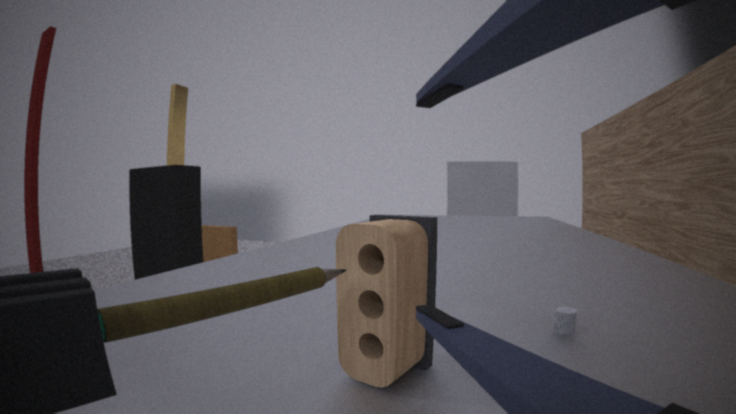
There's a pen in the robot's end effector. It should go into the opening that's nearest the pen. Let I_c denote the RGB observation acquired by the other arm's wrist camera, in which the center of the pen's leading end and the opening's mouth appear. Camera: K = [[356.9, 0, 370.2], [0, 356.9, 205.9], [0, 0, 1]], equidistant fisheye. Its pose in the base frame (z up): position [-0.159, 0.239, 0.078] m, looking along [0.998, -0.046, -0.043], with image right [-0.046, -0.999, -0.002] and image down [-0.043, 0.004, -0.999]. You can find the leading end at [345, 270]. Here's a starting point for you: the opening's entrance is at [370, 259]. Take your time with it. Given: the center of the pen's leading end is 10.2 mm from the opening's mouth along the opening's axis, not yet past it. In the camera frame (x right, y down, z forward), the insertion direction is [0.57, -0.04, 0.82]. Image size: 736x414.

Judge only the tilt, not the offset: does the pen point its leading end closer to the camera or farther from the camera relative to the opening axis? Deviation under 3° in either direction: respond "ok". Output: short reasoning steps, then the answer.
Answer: If it were straight, the pen would be seen about 41° from end-on
It's seen about 37° from end-on
Its tail end leans 41 - 37 = 4° closer to the camera, so its leading end points farther from the camera
Final answer: Farther
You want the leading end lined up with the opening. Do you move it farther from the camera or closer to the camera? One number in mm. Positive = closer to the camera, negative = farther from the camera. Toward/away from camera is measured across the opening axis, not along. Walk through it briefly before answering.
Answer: Leading end at [345, 270], opening at [370, 259]
Gap along the axis ≈ 10.2 mm
Pushed straight in, it lands at [359, 266]
Its miss has a component of 12.6 px farther from the camera
Scale that way ≈ 1.74 px/mm
Offset = 12.6 / 1.74 = 7.2 mm
Final answer: 7.2
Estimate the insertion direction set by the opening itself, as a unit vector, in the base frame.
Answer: [0.79, -0.61, 0.00]
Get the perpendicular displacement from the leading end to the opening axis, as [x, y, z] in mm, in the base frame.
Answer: [-3.8, -5.0, 3.8]
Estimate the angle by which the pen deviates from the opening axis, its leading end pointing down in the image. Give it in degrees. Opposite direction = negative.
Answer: 0
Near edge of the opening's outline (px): [383, 255]
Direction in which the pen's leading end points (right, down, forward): [0.52, -0.01, 0.86]
